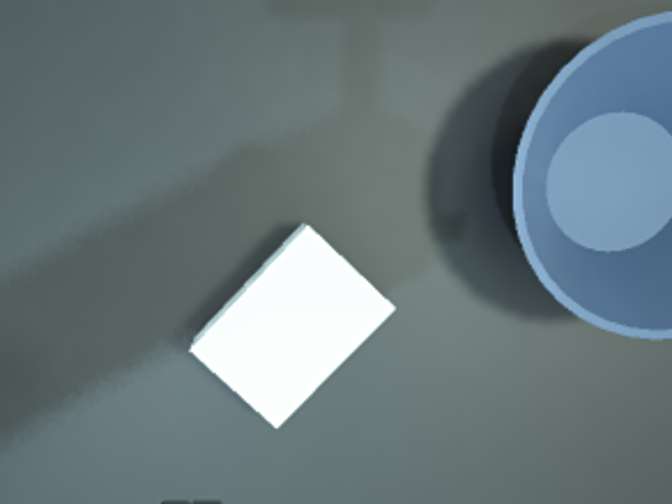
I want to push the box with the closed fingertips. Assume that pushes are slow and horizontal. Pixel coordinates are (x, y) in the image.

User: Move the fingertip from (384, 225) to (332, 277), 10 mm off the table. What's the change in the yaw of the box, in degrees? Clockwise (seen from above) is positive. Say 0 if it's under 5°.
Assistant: 0
